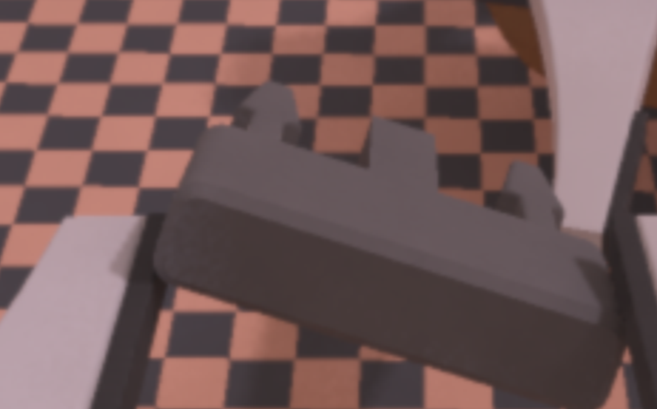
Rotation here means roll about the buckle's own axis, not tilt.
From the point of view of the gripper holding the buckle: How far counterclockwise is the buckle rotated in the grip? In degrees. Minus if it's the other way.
-18

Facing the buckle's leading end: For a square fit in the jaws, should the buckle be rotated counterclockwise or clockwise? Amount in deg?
clockwise, 18°

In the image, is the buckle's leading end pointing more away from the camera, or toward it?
away
